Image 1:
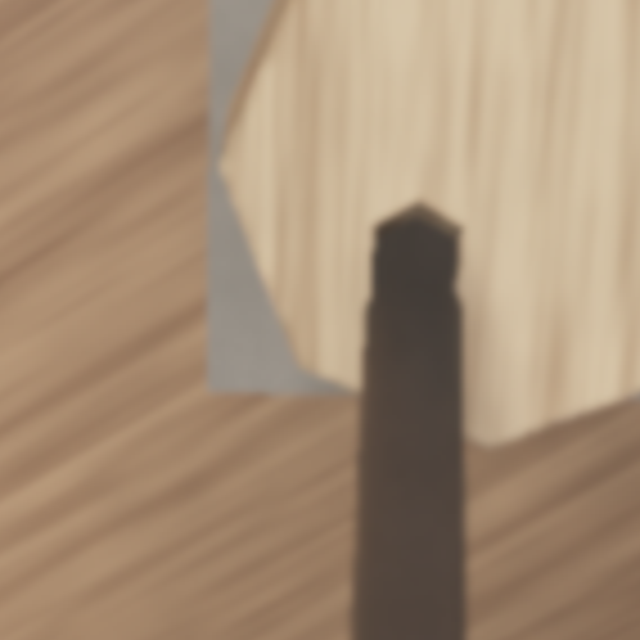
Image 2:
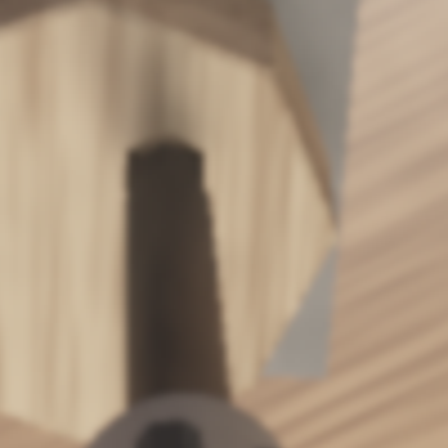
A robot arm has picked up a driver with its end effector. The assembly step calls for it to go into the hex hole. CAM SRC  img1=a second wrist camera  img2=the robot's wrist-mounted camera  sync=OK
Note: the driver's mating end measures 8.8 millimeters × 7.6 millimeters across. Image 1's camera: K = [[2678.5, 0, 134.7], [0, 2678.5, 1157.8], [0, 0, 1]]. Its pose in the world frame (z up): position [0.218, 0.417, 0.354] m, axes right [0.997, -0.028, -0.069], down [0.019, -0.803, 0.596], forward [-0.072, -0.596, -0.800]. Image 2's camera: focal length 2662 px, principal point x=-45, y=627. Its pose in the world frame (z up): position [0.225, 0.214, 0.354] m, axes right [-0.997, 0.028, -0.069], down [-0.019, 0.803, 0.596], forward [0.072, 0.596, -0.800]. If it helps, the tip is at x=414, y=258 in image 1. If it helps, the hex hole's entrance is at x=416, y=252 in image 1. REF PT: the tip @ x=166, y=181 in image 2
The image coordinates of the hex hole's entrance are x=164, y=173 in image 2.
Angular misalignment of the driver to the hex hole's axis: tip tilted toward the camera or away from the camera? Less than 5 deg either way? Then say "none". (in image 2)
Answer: Away
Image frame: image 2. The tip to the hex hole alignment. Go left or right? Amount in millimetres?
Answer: Left, 0.2 mm
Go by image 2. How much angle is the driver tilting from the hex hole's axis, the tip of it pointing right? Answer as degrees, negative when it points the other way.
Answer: -1
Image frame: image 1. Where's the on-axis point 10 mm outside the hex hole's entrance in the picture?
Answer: x=417, y=289
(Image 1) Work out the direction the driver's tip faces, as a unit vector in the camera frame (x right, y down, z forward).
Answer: [0.08, -0.73, 0.67]
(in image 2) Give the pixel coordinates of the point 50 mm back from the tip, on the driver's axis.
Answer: x=175, y=352
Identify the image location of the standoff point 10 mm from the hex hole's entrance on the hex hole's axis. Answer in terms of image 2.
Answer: x=164, y=219
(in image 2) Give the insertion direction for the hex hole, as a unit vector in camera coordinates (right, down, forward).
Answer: [0.07, -0.60, 0.80]
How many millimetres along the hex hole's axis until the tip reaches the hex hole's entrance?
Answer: 1.8 mm
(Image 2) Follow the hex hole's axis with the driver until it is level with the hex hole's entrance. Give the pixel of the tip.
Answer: x=166, y=173
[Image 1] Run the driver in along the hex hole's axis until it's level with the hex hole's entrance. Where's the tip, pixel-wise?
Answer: x=414, y=252
